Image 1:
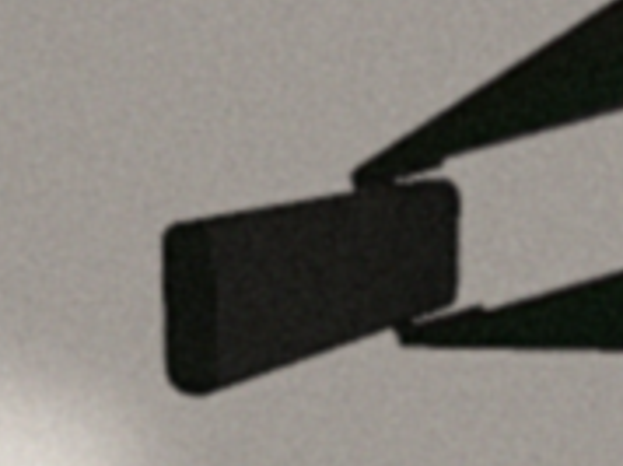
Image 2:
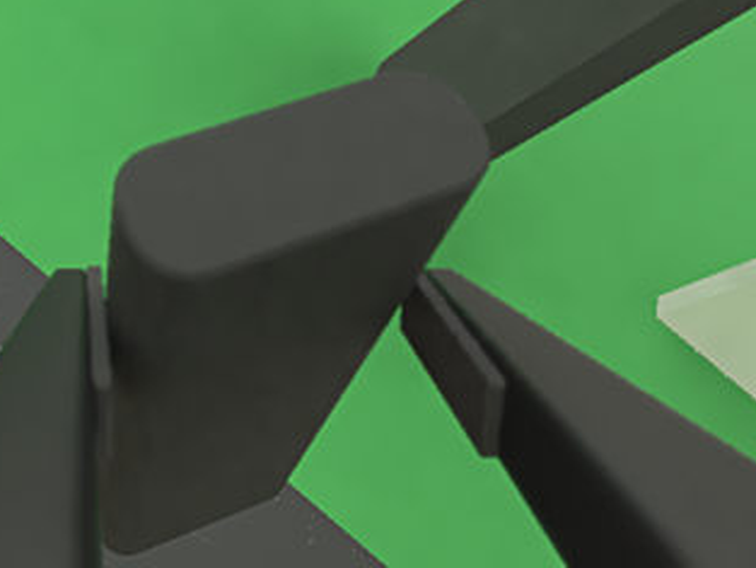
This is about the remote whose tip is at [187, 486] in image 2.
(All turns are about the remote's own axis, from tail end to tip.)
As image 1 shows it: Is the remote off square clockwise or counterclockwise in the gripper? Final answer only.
Clockwise
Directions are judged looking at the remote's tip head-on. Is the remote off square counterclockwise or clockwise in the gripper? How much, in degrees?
Clockwise, 19°
